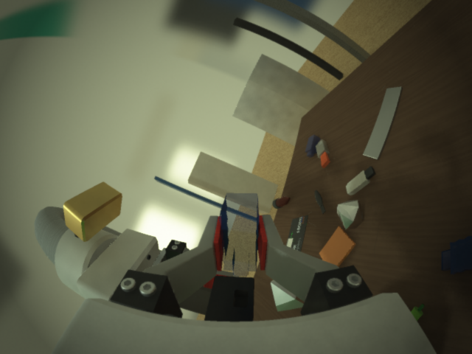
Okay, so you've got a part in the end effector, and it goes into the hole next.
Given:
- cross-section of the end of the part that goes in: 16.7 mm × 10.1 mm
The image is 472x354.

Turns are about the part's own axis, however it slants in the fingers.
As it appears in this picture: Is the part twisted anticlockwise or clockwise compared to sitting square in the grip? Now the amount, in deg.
Clockwise, 4.4°
